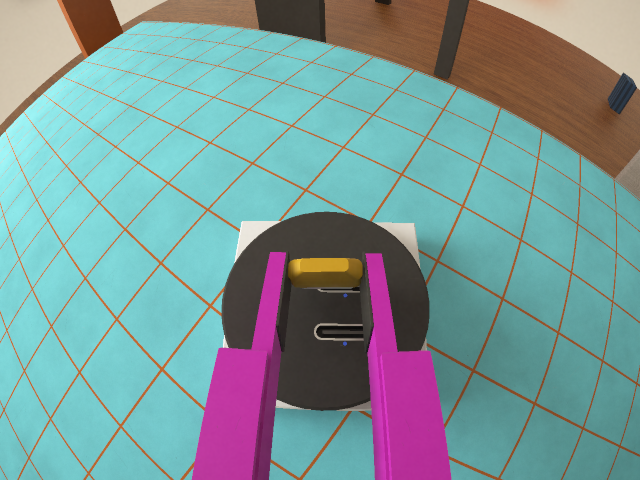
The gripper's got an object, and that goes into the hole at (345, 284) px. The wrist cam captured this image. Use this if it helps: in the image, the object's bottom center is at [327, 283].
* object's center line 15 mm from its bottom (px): [325, 273]
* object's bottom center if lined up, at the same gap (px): [346, 279]
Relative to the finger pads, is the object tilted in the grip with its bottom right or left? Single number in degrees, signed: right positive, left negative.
4
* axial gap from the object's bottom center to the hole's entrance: 9 mm
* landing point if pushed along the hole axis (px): [327, 288]
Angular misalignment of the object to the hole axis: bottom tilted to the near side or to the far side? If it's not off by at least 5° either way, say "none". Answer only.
none
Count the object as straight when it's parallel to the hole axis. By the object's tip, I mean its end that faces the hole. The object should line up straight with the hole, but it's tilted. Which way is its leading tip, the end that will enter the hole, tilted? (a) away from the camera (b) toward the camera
a
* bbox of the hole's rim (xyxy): [318, 278, 372, 290]
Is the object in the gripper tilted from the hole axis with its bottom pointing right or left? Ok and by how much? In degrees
2° right
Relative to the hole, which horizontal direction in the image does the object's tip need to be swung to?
Left
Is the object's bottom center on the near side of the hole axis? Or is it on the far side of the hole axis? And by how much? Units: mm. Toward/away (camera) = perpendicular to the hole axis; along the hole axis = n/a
3 mm to the near side
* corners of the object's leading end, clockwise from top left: [299, 277], [355, 277], [355, 288], [299, 288]
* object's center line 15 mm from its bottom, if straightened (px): [326, 271]
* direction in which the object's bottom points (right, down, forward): [0.07, 0.43, 0.90]
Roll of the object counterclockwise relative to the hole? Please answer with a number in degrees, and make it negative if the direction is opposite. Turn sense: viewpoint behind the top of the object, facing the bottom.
1
